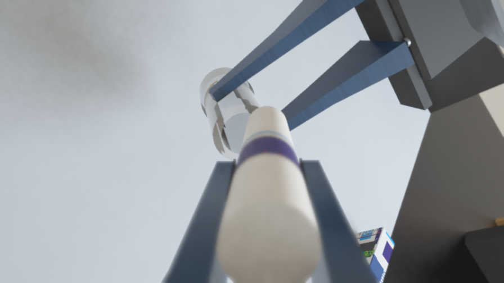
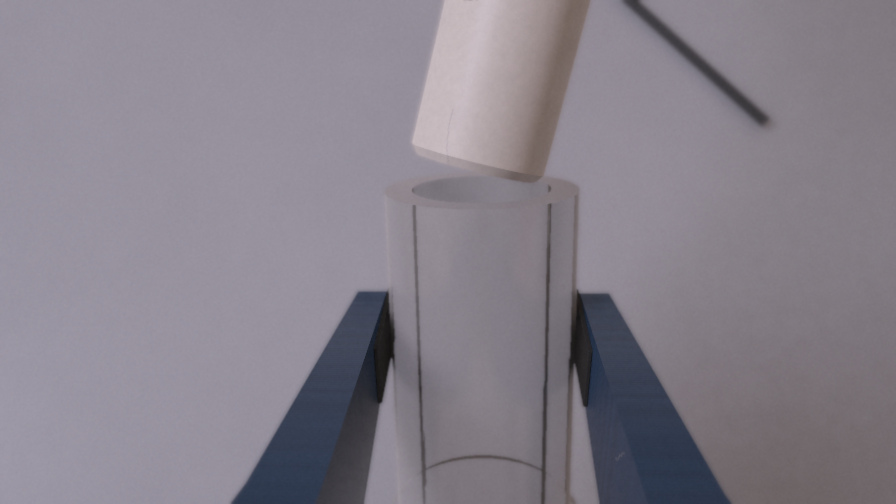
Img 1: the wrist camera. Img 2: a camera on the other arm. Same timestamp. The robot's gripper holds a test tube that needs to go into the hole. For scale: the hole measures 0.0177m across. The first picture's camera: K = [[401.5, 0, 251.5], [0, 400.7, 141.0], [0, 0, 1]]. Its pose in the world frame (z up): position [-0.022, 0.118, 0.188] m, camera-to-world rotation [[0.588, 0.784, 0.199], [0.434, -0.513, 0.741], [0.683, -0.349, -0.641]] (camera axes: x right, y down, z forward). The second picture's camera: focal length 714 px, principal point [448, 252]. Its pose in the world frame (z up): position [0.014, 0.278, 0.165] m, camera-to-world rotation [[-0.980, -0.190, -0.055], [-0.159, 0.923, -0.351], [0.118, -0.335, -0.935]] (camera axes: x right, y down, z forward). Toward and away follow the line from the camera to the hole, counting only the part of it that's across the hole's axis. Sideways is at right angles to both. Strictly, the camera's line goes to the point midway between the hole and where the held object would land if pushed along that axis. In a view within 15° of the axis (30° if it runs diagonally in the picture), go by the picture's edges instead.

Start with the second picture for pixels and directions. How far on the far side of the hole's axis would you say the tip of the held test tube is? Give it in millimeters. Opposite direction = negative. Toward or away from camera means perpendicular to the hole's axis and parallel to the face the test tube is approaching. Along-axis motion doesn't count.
-9.8
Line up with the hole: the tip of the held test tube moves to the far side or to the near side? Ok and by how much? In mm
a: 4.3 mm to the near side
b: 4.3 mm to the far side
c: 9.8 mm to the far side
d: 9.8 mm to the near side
c
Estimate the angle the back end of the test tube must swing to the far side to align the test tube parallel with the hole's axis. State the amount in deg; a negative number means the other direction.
-5.4
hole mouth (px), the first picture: [243, 133]
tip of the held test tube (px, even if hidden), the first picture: [267, 124]
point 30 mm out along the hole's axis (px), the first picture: [258, 165]
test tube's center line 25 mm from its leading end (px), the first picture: [267, 138]
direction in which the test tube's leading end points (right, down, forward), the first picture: [0.03, -0.22, 0.97]
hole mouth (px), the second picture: [481, 188]
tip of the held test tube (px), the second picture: [475, 167]
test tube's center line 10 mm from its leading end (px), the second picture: [497, 78]
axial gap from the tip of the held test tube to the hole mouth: 4.3 mm
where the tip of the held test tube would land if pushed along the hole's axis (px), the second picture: [476, 204]
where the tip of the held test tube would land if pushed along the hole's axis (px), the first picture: [264, 121]
